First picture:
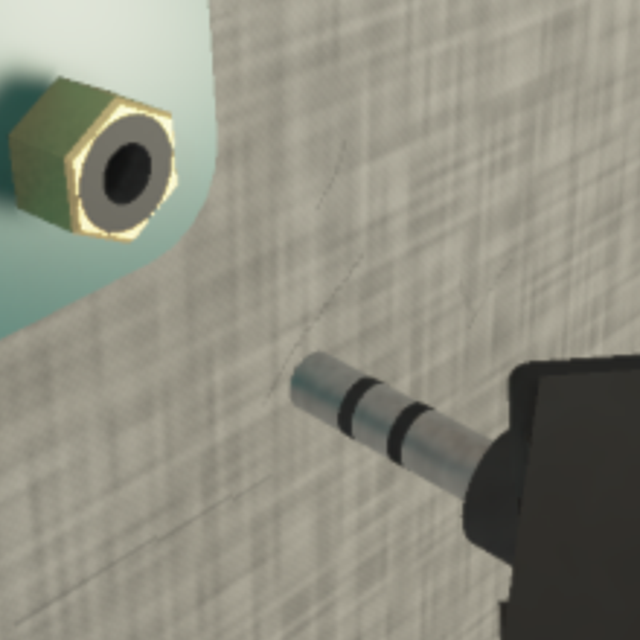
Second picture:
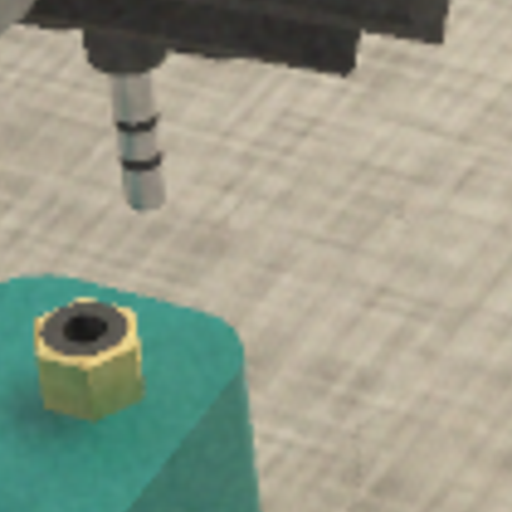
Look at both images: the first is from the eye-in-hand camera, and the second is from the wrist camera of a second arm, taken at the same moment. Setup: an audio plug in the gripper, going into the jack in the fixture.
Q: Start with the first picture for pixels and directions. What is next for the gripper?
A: Tilt the audio plug's tail end 2° toward the top of the picture, pivoting on its tip. Move the audio plug 6.7 mm toward the top of the picture and 4.9 mm toward the viewer. Then slide it straight in.
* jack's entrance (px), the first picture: (126, 173)
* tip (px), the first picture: (304, 376)
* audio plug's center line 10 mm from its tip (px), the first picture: (441, 450)
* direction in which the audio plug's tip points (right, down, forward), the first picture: [-0.69, -0.28, 0.67]
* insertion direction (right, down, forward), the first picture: [-0.71, -0.25, 0.66]
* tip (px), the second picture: (146, 203)
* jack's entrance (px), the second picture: (84, 329)
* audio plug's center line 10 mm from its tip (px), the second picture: (133, 95)
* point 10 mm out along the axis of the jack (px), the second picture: (68, 227)
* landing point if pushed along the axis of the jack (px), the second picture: (166, 354)
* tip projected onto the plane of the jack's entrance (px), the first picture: (132, 294)
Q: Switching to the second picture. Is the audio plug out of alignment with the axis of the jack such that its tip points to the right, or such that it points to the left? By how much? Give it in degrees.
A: 0°
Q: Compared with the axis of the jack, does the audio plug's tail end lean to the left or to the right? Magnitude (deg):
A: 0°
